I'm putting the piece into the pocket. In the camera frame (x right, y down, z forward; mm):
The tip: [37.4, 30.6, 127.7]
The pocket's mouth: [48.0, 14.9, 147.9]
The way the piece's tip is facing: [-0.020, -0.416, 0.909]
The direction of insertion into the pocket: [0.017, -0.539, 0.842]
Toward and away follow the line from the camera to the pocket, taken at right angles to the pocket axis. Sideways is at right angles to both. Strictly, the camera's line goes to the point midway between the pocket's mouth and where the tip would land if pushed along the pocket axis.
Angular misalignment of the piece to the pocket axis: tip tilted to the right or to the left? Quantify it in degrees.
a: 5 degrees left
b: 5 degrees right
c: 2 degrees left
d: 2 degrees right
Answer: a

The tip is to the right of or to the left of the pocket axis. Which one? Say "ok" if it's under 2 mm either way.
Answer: Left

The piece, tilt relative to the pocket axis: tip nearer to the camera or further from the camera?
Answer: Further
